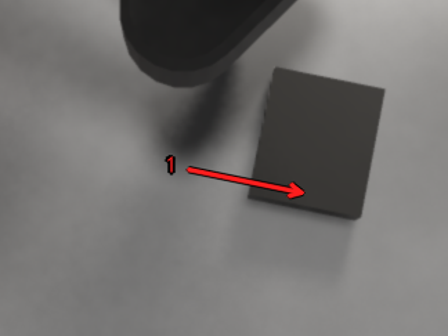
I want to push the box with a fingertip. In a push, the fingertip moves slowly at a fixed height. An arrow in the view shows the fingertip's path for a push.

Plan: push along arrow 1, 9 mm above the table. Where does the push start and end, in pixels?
From (189, 169) to (301, 192)

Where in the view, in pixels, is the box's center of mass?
(315, 144)

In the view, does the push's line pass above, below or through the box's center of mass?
Below it

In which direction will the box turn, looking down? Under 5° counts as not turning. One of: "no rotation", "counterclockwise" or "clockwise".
counterclockwise
